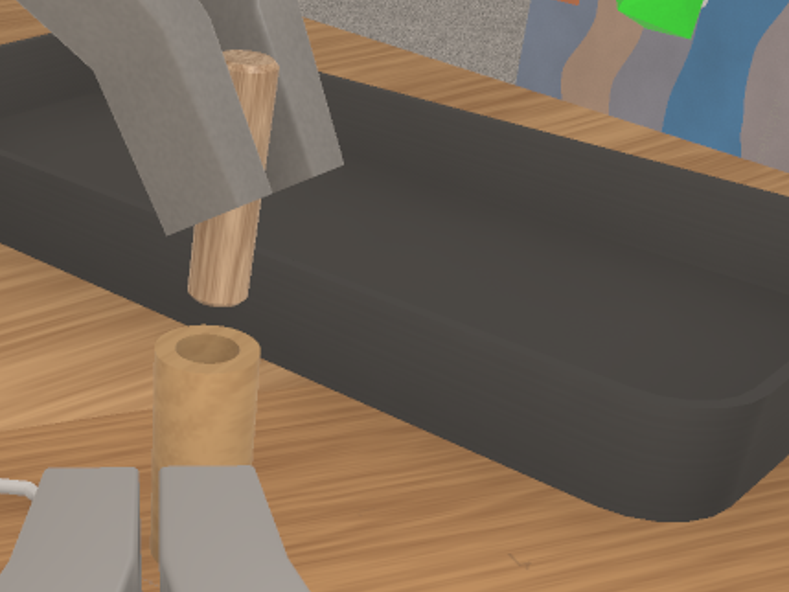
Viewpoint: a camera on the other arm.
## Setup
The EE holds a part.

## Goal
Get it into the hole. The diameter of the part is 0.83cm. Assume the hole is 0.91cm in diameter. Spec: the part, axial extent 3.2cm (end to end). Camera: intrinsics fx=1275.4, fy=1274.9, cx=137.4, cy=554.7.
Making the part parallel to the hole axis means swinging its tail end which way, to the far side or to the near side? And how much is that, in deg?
1° to the near side

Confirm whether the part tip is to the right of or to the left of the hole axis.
Right

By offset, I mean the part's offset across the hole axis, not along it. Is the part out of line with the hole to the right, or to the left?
right

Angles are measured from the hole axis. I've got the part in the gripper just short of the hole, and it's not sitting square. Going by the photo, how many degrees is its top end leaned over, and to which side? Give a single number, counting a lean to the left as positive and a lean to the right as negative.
-4°

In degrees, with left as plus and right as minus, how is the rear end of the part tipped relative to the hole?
-4°
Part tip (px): (217, 296)
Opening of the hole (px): (207, 348)
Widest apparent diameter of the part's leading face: 50 px
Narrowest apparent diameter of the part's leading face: 20 px
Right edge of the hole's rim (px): (239, 349)
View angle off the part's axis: 66°
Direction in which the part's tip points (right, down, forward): [-0.08, 0.81, 0.58]
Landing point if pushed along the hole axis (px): (214, 345)
